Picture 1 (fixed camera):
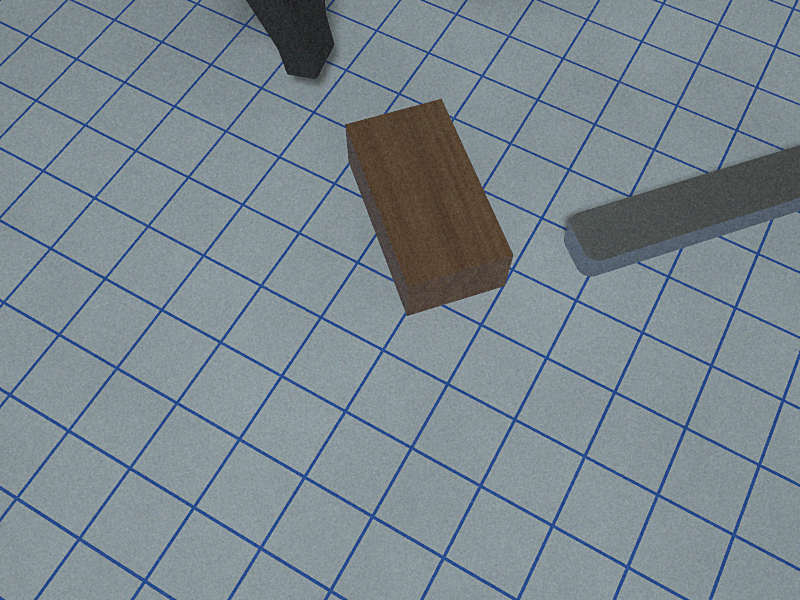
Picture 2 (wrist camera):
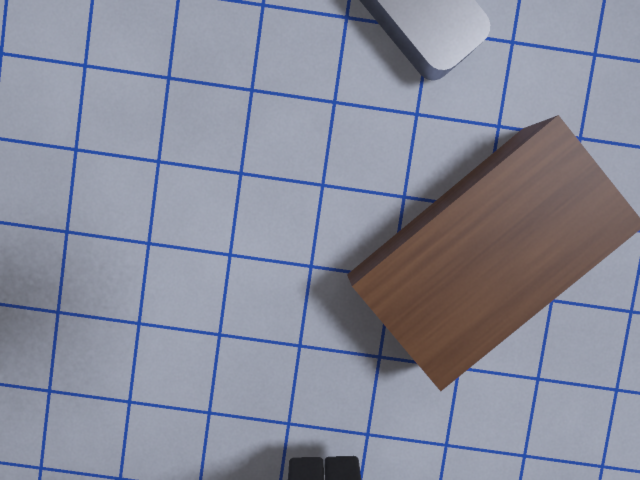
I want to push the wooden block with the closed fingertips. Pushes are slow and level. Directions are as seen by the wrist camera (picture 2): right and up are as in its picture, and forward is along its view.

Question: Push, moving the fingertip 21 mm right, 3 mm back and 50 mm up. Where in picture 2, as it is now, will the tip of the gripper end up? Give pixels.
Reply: [409, 278]

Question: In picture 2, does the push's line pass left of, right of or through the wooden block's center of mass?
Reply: Left of it

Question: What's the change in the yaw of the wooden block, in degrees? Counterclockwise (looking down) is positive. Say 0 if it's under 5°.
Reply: -13

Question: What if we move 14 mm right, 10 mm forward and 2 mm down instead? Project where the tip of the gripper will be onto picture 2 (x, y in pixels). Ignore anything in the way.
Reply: [373, 466]
